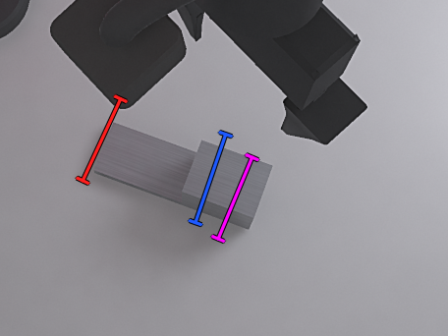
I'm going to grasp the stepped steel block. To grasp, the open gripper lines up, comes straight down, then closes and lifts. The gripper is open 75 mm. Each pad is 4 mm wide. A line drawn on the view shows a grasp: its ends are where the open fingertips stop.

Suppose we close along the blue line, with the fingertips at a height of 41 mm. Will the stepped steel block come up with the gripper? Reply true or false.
true
